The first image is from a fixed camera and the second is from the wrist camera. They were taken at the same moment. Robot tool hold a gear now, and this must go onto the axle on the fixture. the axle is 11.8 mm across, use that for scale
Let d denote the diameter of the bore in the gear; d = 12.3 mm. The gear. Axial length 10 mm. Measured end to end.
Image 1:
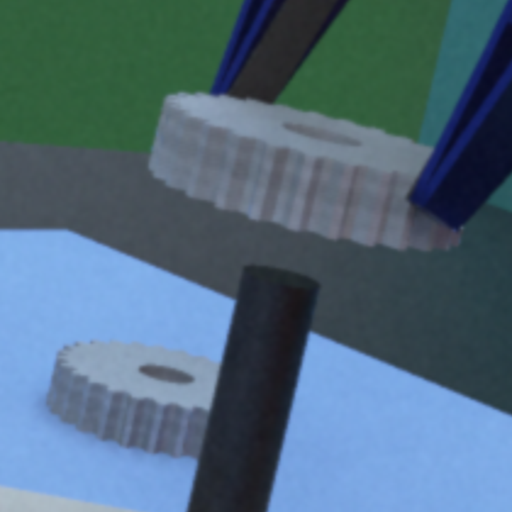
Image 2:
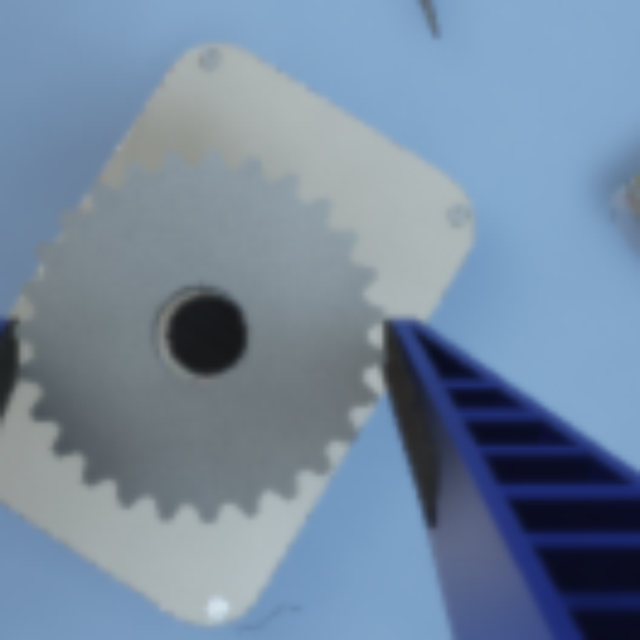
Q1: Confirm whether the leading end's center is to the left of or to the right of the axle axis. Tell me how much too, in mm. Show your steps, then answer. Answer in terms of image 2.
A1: Leading end at (202, 336), axle at (207, 335)
Gap along the axis ≈ 11.5 mm
Pushed straight on, it lands at (202, 338)
Its miss has a component of 5.0 px to the left
Scale that way ≈ 7.01 px/mm
Offset = 5.0 / 7.01 = 0.7 mm
So: 0.7 mm left

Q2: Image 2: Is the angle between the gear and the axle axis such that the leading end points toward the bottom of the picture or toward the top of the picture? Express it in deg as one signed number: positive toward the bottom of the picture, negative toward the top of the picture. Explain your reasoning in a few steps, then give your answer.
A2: Leading end at (202, 336)
10 mm back along its center line: (200, 333)
If it were straight, that would be at (202, 333)
The difference has a component of 0.1 px toward the bottom of the picture
At about 7.96 px/mm, that's 0.1 / 7.96 = 0.0 mm
Its upper end leans asin(0.0 / 10) = 0° that way
So: 0
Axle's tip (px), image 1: (281, 276)
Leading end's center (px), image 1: (305, 202)
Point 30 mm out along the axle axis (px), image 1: (327, 79)
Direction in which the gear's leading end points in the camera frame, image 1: [-0.24, 0.97, 0.05]
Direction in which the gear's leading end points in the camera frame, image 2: [0.00, 0.13, 0.99]
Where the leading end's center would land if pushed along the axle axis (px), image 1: (287, 278)
